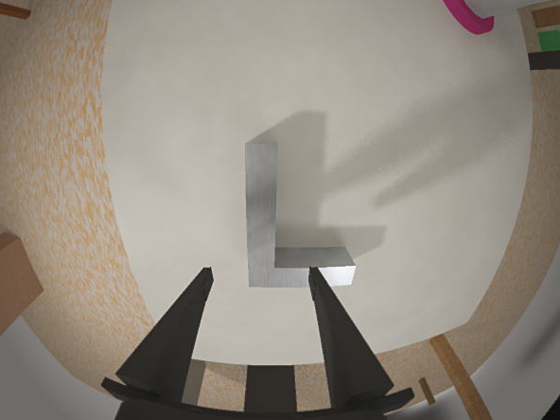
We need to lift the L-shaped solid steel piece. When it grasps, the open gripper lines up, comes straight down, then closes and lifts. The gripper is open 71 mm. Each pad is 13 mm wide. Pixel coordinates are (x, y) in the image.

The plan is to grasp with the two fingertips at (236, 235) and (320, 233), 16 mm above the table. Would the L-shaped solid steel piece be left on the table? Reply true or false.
false
